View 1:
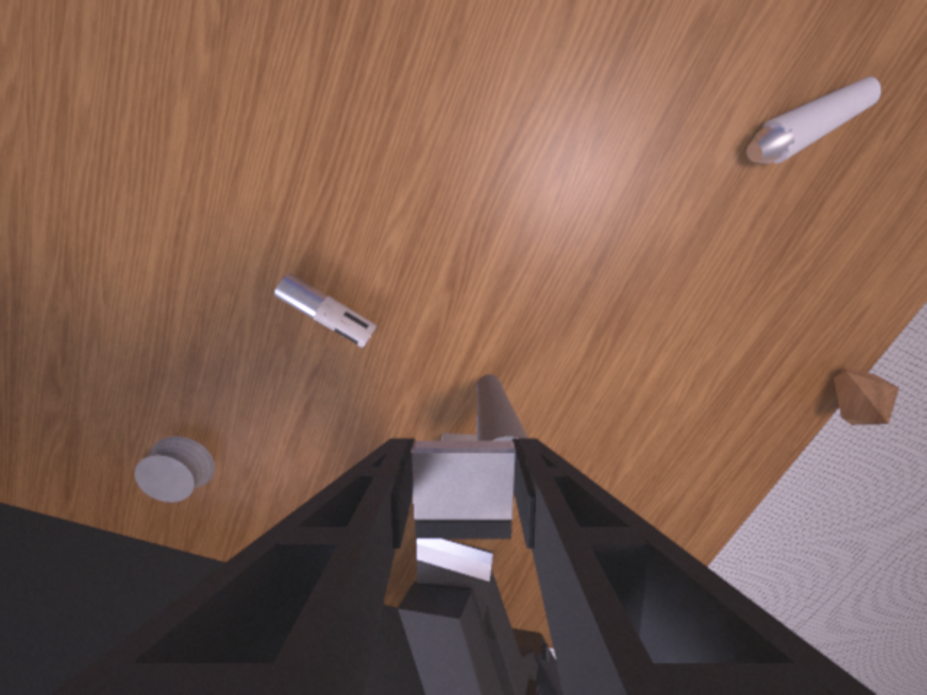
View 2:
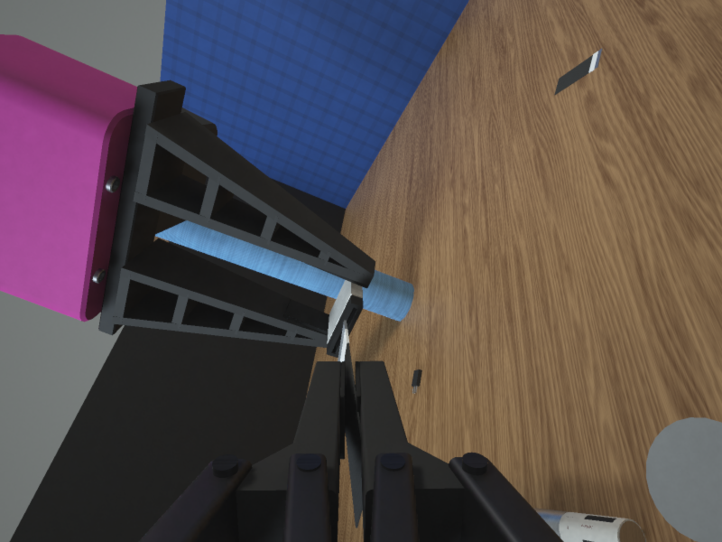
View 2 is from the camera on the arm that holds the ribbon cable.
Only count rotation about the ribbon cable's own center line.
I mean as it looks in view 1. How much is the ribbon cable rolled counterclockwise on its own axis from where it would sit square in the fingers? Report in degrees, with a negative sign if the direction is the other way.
6.8
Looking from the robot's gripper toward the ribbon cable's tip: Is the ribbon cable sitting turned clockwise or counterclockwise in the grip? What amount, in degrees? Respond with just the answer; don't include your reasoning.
6.8° clockwise
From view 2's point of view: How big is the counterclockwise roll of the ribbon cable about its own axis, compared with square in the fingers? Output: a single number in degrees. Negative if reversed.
-6.8
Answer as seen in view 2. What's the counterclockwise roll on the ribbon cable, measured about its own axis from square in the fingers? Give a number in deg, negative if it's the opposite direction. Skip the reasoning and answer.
-6.8
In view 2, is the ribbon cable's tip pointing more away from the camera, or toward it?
away
